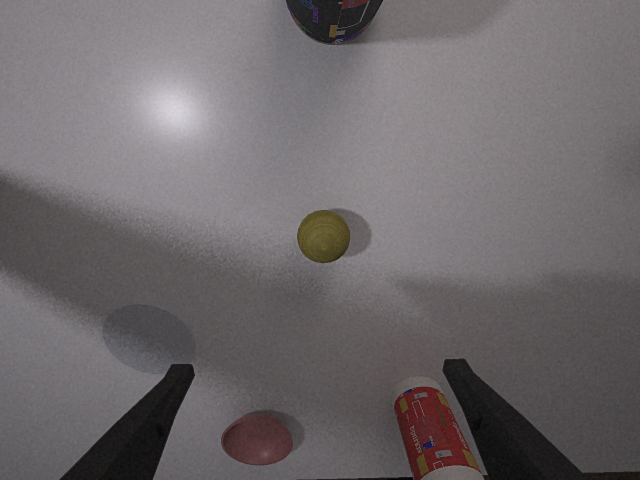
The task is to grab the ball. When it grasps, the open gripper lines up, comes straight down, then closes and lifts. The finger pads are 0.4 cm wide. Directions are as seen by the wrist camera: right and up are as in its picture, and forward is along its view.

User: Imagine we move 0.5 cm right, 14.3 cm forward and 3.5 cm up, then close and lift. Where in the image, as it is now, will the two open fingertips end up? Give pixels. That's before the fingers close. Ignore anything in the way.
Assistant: [269, 260] and [380, 258]

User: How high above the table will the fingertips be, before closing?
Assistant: 3.0 cm

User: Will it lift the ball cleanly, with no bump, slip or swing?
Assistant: No
